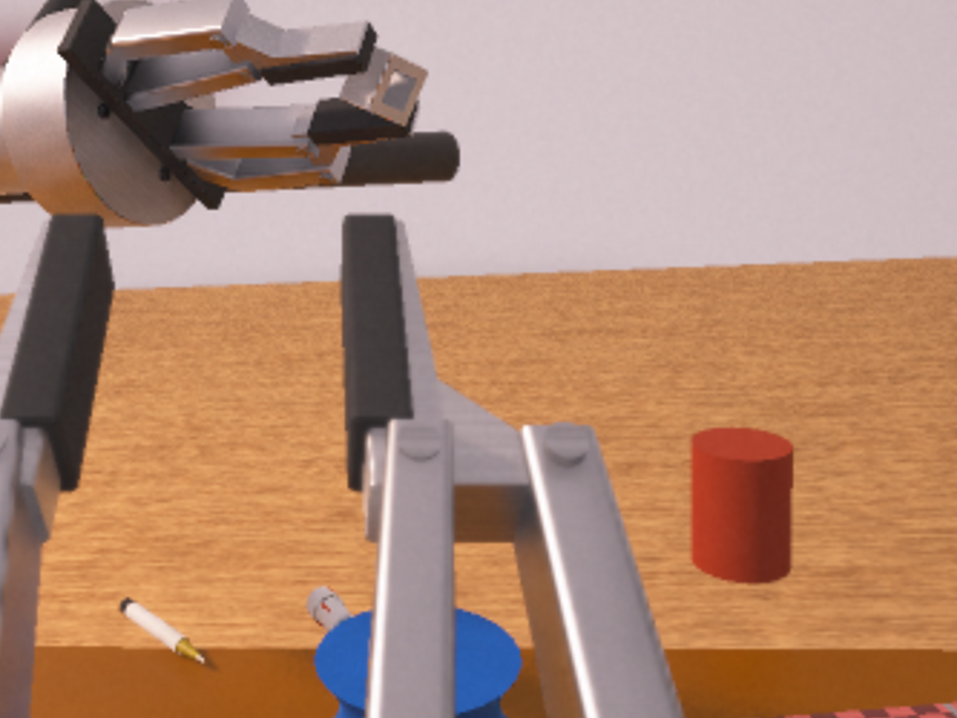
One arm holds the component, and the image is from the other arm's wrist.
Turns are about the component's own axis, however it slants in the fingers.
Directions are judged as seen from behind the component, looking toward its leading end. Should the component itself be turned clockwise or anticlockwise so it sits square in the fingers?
anticlockwise
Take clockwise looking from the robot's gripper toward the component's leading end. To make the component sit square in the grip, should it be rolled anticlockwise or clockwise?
anticlockwise
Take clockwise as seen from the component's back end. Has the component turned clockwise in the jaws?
yes
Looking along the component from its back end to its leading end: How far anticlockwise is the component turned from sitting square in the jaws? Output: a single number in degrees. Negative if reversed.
-24
